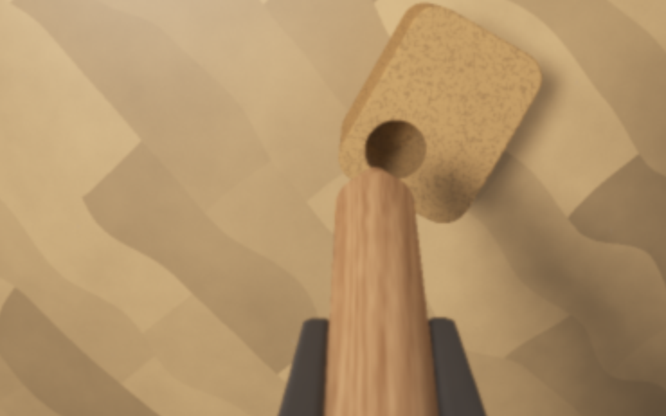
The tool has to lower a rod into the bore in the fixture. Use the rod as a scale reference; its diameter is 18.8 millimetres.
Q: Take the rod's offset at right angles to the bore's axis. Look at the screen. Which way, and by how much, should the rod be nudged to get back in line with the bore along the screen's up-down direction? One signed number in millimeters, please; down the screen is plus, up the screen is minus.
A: +4.3 mm
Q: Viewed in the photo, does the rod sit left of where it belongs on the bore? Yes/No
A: Yes
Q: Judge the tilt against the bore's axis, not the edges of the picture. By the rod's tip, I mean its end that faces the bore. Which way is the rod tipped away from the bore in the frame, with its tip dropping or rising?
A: rising
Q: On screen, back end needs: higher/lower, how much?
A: Higher, 18°
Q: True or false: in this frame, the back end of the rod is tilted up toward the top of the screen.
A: False
